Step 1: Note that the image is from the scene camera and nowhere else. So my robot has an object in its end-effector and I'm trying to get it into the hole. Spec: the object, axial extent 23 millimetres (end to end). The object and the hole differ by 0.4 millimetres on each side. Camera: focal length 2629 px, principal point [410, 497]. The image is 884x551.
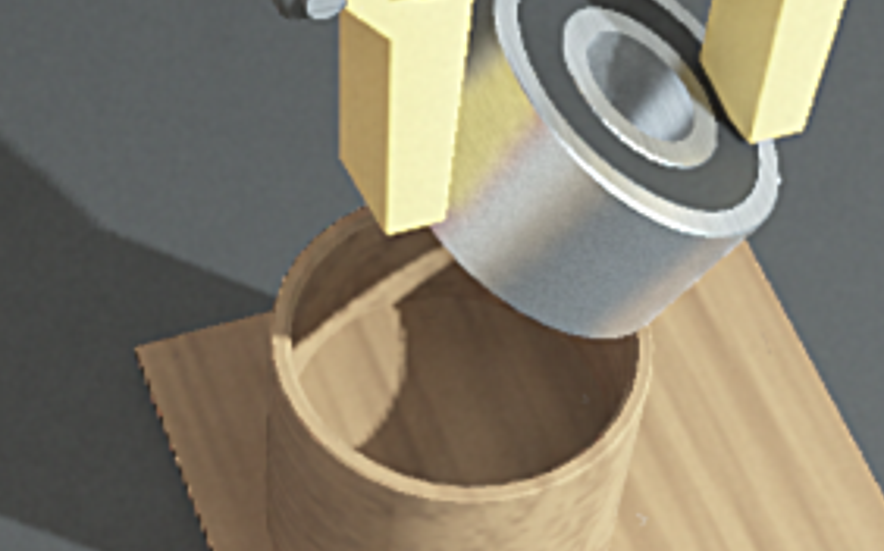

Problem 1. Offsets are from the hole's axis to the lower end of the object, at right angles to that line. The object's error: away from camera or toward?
Away from the camera.
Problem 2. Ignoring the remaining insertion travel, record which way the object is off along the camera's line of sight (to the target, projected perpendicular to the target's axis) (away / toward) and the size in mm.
Away, 8.8 mm
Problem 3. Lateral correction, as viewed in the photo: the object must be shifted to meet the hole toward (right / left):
Left
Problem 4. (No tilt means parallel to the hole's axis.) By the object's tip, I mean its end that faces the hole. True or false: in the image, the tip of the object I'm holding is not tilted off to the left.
False
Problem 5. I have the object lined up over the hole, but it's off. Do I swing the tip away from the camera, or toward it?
Away from the camera.
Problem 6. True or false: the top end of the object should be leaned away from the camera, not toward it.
False
